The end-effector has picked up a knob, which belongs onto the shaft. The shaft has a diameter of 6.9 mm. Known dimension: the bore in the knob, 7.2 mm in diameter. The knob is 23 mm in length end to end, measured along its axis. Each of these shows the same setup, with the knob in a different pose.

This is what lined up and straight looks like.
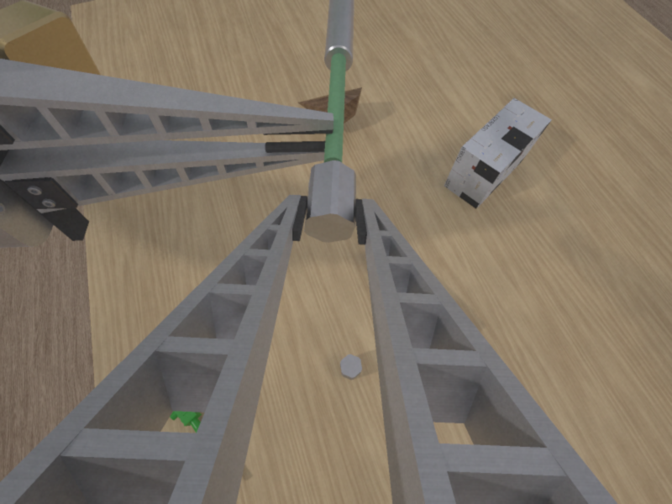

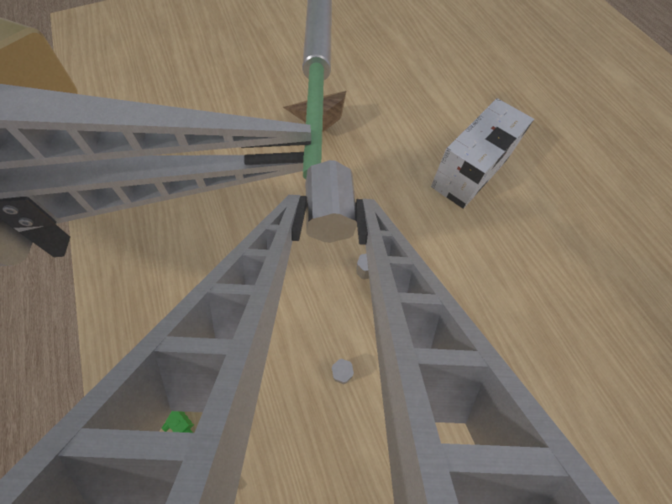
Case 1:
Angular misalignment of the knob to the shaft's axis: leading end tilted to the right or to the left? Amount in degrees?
Left, 3 deg

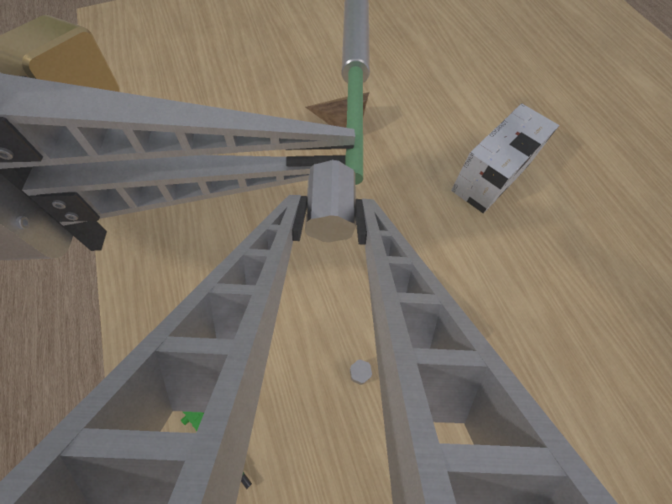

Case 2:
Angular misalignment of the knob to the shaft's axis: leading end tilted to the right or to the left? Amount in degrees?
Left, 1 deg

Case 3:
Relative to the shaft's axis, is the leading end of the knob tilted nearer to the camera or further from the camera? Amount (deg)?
Nearer, 2 deg

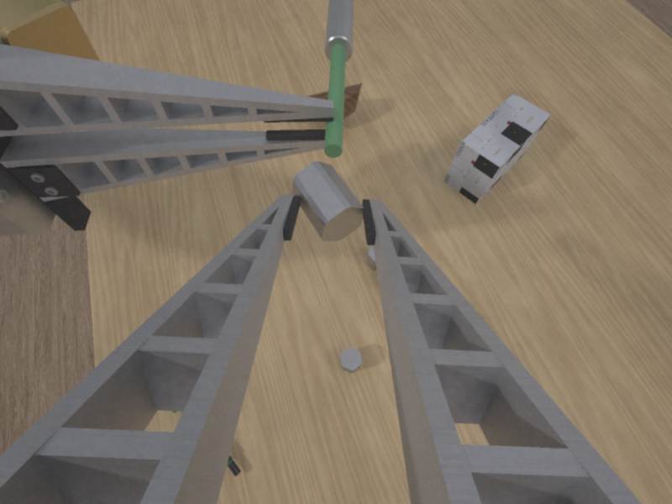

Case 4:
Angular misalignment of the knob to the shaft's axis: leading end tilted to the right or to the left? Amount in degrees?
Left, 32 deg

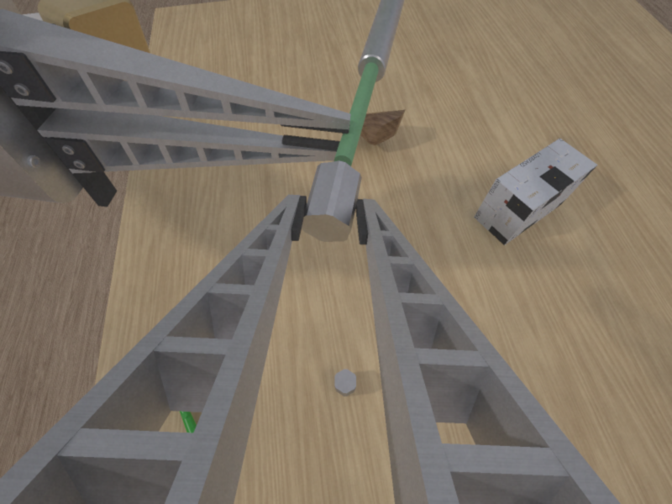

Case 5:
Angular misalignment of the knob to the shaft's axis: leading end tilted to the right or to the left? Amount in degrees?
Left, 3 deg

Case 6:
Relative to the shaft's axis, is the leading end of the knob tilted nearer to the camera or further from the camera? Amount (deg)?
Nearer, 4 deg
